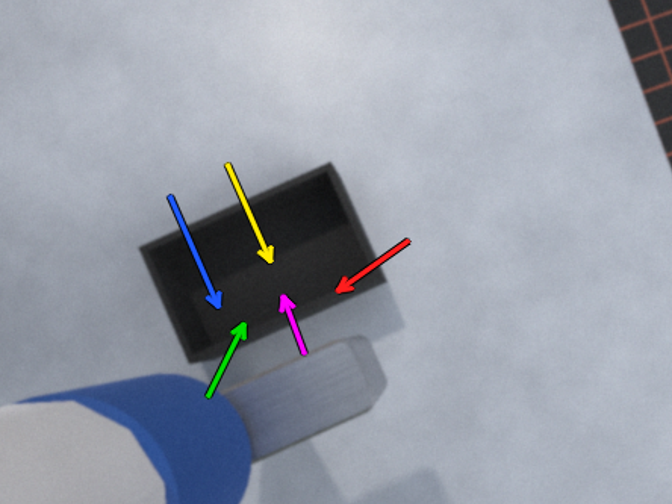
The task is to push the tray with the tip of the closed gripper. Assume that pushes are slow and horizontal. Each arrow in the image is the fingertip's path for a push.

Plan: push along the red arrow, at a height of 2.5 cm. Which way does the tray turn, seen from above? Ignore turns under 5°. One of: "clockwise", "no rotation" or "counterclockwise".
clockwise
